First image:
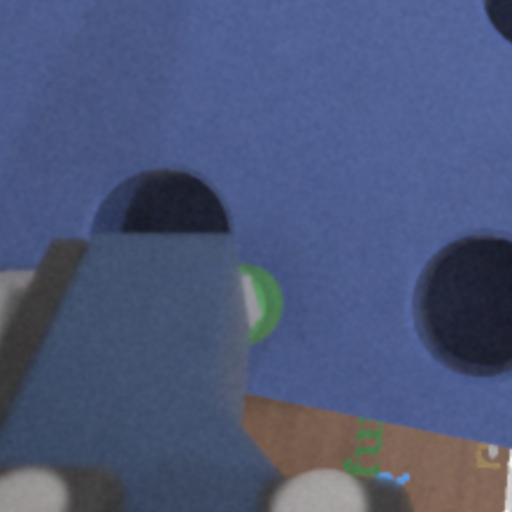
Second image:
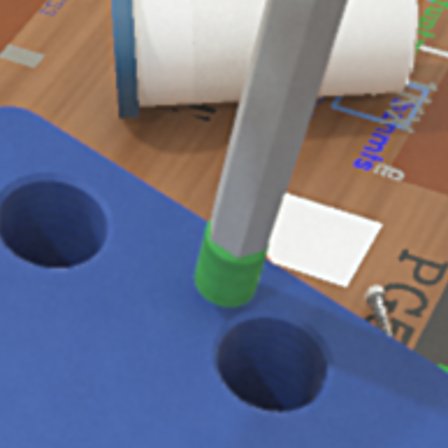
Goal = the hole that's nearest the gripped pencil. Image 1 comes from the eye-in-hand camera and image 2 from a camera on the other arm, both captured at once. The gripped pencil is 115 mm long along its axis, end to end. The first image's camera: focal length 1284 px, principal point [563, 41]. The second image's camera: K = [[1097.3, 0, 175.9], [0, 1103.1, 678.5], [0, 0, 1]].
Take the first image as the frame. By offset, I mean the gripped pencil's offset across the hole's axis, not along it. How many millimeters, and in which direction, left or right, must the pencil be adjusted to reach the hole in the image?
11.7 mm, left
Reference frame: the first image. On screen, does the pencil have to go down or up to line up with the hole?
Up
